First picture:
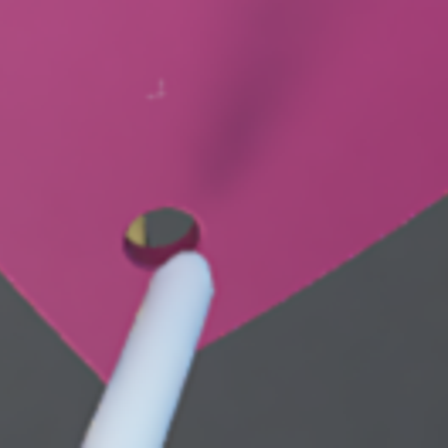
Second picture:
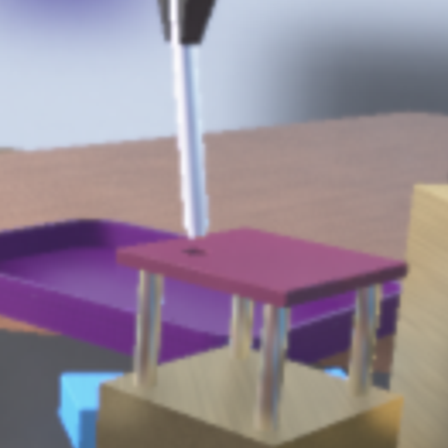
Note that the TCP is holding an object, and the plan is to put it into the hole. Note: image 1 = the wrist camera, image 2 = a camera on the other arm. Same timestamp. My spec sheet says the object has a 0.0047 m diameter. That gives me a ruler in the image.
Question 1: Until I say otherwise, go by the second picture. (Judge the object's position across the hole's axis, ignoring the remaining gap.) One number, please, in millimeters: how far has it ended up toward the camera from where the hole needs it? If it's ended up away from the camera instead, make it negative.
+1.6 mm
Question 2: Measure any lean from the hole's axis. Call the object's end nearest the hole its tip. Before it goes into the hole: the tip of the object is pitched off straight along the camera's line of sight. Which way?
Toward the lens
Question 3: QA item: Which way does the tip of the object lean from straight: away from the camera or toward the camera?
The tip leans 19° toward the camera.
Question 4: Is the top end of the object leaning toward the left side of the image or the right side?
Left side
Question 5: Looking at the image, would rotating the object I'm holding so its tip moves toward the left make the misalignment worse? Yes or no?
No
